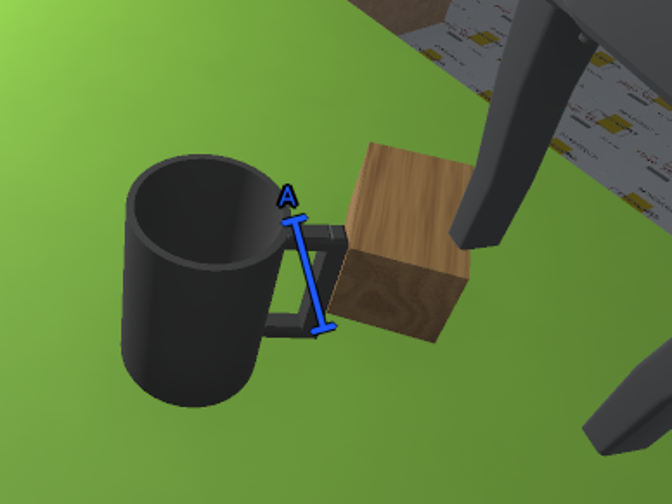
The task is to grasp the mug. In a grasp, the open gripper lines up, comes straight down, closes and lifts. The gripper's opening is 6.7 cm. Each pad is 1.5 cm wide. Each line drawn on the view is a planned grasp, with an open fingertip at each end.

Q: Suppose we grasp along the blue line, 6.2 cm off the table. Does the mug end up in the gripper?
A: Yes.
